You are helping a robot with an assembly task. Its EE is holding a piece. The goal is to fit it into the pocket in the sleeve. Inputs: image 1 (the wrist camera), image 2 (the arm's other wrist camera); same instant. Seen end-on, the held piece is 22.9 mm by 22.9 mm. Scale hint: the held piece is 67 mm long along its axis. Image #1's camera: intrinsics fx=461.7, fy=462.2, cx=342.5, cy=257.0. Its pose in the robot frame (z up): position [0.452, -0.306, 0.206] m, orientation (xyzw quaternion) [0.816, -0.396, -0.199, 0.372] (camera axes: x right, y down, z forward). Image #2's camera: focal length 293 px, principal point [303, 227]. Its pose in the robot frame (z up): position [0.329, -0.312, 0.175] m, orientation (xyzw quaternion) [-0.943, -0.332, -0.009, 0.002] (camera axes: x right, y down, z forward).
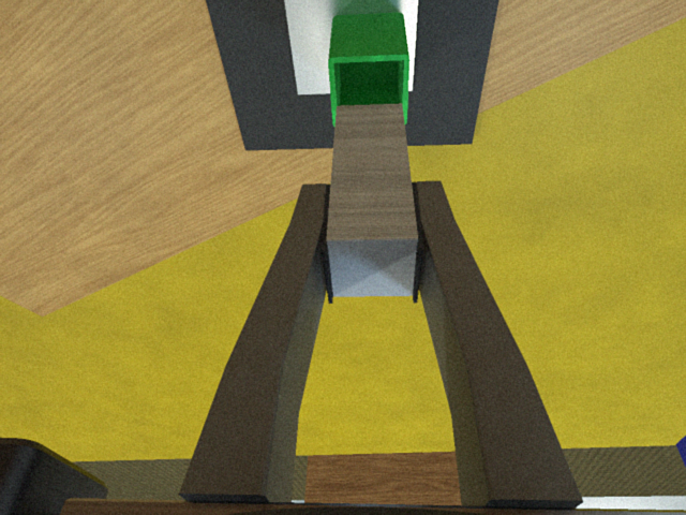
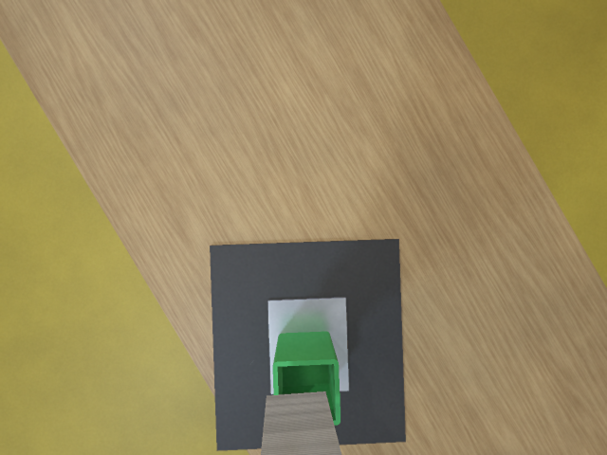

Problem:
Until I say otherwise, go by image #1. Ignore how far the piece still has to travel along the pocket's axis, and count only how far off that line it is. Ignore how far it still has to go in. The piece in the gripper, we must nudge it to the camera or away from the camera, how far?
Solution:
To the camera, 4 mm.

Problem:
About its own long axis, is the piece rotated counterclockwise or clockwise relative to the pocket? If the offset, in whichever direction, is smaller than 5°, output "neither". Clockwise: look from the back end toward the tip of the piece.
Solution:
neither

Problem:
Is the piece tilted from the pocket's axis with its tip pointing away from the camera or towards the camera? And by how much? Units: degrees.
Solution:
2.9° away

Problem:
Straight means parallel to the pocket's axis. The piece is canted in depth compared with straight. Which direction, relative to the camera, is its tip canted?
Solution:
Away from the camera
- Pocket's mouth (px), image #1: [369, 93]
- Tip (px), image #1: [369, 133]
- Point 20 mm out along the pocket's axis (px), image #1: [369, 123]
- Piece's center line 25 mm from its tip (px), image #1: [370, 174]
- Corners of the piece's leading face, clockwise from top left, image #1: [336, 105], [402, 103], [400, 158], [340, 160]
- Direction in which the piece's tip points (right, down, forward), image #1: [0.03, -0.73, 0.68]
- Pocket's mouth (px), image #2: [306, 393]
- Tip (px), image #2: [297, 422]
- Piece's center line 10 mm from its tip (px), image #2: [298, 441]
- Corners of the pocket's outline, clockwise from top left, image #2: [277, 366], [334, 364], [335, 420], [279, 423]
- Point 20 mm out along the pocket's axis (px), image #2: [308, 422]
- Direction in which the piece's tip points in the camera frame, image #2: [-0.07, 0.00, 1.00]
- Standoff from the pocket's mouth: 20 mm
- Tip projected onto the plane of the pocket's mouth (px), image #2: [297, 393]
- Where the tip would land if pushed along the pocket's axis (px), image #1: [369, 103]
